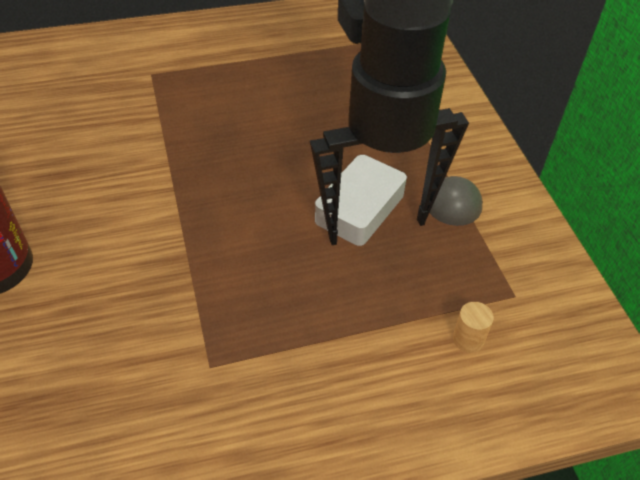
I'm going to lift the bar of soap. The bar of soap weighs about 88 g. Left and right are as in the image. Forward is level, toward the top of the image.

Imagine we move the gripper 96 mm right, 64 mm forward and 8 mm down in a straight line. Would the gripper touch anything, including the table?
Yes
